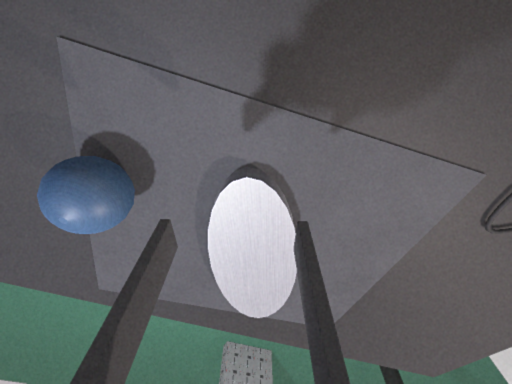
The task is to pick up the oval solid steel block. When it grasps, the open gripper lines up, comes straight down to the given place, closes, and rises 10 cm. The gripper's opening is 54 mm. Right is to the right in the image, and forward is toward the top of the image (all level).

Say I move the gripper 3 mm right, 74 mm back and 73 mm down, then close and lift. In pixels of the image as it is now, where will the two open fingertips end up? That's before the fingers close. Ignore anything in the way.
(220, 233) and (279, 234)

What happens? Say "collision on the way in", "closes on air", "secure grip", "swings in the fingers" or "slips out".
collision on the way in

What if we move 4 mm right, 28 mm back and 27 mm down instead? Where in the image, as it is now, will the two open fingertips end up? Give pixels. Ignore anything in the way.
(203, 233) and (290, 234)

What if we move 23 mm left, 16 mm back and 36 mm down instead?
(161, 209) and (247, 210)

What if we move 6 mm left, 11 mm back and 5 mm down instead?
(170, 240) and (279, 241)
